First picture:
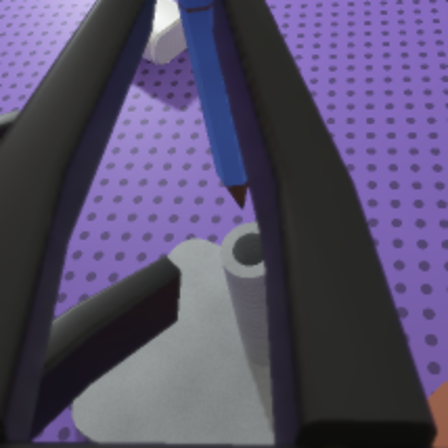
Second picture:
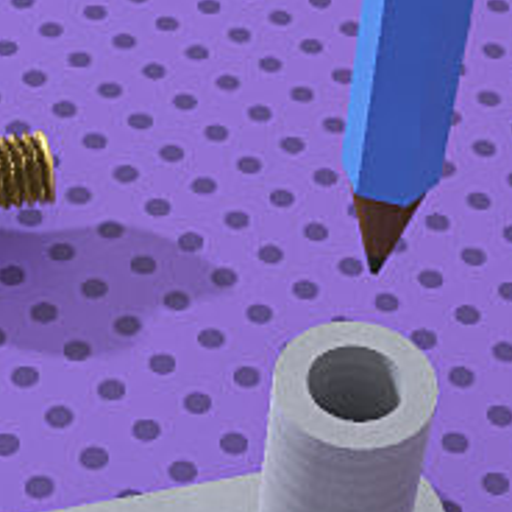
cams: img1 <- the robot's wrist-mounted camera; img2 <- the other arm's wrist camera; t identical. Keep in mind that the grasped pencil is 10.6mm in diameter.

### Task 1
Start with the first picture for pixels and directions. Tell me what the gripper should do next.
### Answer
It's lined up and straight, so slide it straight in.
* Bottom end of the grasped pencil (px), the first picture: (242, 207)
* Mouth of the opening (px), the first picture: (250, 249)
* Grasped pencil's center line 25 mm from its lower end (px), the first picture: (229, 147)
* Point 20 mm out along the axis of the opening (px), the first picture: (241, 205)
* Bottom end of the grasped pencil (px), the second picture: (374, 270)
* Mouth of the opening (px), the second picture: (355, 383)
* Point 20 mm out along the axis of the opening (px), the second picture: (374, 265)
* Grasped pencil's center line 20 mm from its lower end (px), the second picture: (395, 136)
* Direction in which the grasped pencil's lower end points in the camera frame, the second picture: [-0.11, 0.65, 0.75]
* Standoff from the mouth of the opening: 19 mm
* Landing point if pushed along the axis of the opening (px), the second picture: (356, 383)
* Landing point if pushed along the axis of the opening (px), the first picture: (251, 249)
